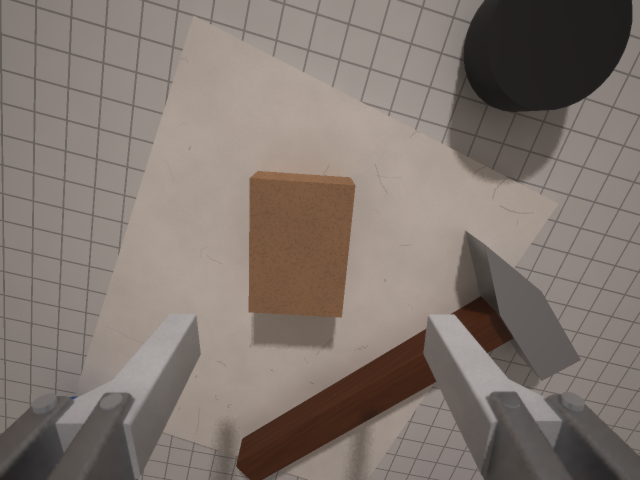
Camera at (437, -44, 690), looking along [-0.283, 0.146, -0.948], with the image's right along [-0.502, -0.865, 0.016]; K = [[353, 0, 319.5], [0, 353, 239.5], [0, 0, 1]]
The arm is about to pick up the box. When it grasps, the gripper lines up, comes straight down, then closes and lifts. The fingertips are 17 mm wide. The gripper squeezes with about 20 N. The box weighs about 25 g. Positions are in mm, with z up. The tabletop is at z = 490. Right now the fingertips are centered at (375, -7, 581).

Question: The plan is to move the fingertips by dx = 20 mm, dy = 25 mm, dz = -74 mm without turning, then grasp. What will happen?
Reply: A finger hits the box on the way in.
